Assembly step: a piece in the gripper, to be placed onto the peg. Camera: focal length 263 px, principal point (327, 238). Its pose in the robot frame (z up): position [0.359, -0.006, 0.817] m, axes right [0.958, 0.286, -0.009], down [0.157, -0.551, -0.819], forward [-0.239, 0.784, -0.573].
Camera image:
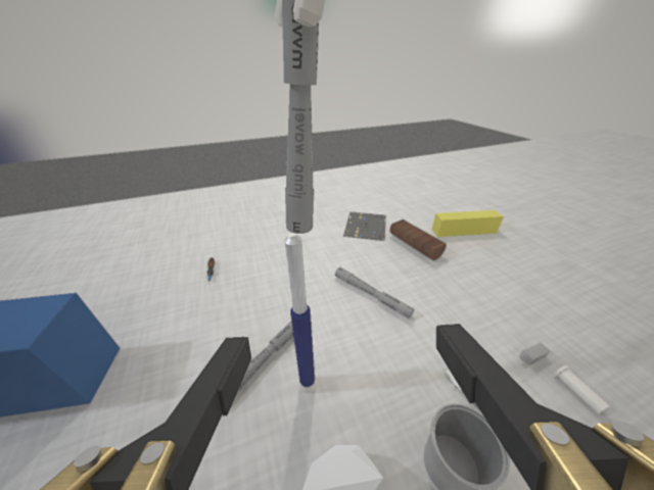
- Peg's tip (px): (292, 236)
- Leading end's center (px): (299, 227)
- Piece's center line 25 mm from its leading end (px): (299, 176)
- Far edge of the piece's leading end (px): (298, 220)
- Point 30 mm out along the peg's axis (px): (286, 178)
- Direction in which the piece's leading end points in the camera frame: [-0.06, 0.84, 0.54]
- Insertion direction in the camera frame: [0.01, 0.82, 0.57]
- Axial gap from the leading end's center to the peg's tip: 5.3 mm
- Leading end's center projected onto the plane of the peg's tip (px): (300, 236)

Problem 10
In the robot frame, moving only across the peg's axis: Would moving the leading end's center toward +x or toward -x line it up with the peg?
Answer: -x

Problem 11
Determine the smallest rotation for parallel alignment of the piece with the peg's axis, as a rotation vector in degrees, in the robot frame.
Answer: [3, -3, 0]

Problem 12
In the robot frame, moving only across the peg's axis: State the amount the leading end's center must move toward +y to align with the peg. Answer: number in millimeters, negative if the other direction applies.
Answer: -1.1
